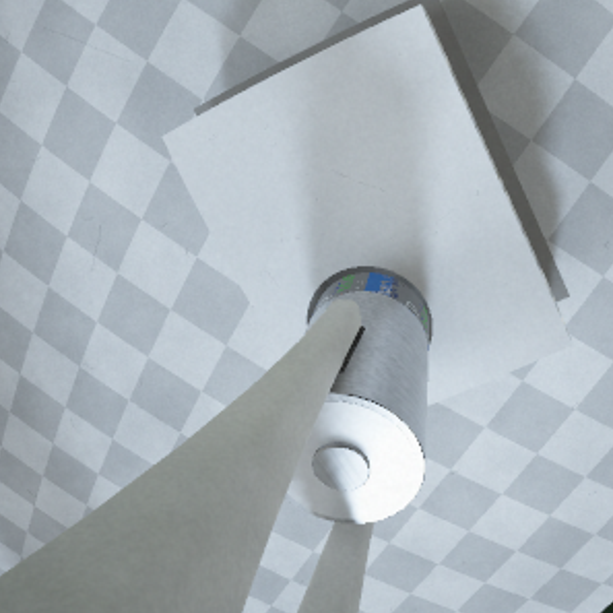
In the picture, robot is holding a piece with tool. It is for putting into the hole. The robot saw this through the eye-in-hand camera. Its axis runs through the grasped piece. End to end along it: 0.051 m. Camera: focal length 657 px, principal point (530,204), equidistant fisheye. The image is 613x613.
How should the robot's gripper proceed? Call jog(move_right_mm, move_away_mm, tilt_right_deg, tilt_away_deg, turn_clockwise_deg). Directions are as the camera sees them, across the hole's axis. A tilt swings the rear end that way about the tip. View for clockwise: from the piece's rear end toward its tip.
jog(-0.5, 0.9, 0, 0, 0)
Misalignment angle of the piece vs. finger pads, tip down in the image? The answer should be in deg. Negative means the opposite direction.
2
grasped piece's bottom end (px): (371,326)
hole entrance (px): (369,326)
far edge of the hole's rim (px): (357,379)
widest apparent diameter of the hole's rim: 127 px
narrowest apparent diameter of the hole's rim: 113 px
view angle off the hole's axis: 26 degrees
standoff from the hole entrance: 1.8 mm
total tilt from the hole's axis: 0 degrees
